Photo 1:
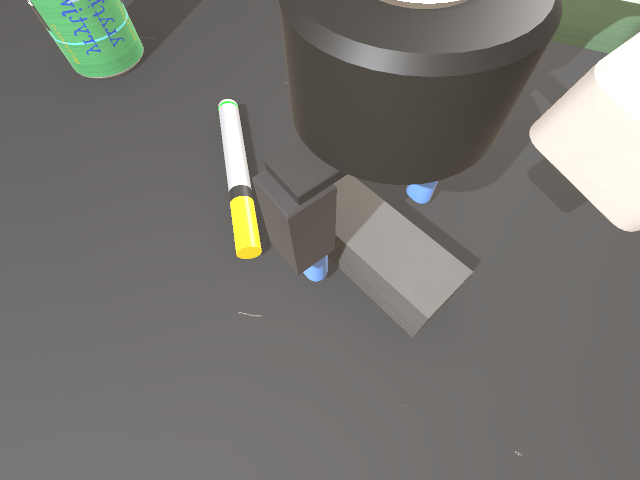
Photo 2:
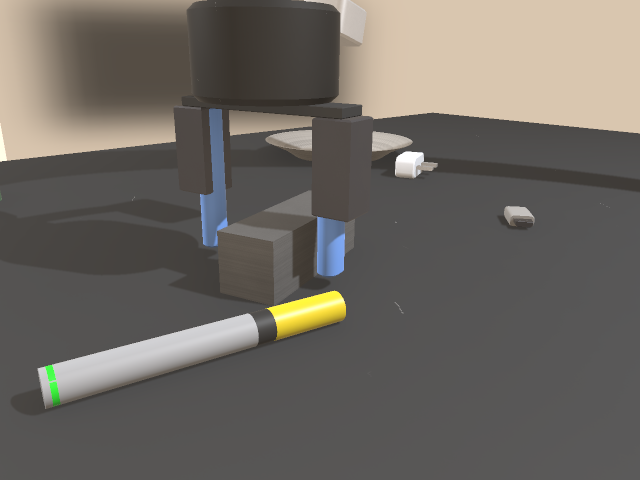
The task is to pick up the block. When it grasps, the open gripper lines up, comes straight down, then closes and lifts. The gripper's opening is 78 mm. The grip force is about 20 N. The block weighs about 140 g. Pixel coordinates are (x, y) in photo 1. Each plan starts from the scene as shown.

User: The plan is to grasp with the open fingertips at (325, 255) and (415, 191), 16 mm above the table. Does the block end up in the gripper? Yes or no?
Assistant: Yes

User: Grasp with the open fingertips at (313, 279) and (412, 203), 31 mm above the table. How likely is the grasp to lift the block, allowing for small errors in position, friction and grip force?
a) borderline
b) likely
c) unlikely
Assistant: b

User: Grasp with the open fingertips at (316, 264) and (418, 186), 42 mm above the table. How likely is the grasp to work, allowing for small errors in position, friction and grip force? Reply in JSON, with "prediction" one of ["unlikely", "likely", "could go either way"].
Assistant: {"prediction": "unlikely"}

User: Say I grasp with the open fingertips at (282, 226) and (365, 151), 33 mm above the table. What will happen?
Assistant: It's held firmly, and lifts cleanly.

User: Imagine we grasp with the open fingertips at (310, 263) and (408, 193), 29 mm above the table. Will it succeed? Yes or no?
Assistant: Yes

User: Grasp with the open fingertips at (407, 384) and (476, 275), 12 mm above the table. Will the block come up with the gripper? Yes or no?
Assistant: No

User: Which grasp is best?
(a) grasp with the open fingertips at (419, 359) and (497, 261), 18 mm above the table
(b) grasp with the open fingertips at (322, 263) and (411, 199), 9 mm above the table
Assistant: (b)

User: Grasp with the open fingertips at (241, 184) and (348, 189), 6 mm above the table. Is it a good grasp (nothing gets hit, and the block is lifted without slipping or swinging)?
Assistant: No
